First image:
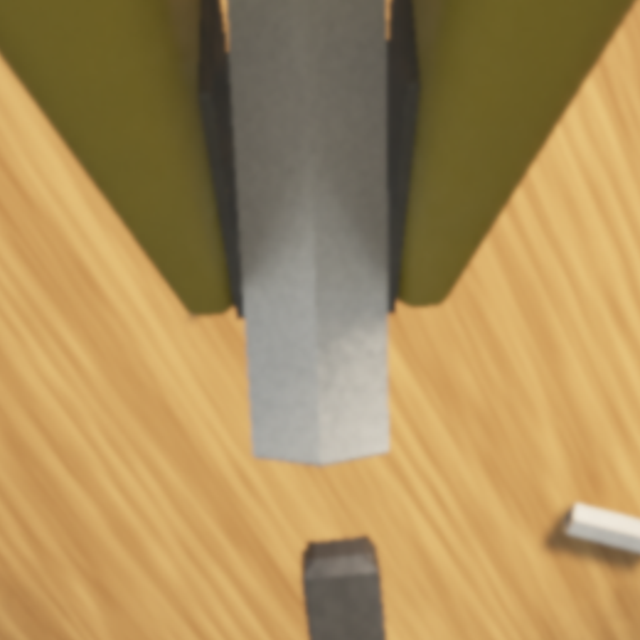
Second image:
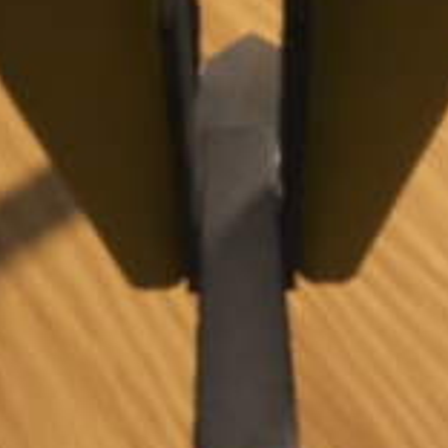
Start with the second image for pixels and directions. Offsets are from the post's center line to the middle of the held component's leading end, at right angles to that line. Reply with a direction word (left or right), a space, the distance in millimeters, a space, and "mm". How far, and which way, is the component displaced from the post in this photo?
left 0.7 mm

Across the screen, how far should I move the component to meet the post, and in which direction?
0.7 mm to the right

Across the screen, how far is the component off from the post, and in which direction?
0.7 mm to the left

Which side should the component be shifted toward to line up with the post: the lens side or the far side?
the lens side

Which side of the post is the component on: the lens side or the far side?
the far side

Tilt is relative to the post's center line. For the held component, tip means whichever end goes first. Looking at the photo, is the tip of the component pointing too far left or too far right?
It's pointing too far left.

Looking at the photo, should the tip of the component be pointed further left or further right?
It should be pointed further right.

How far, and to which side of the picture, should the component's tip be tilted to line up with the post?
4° to the right
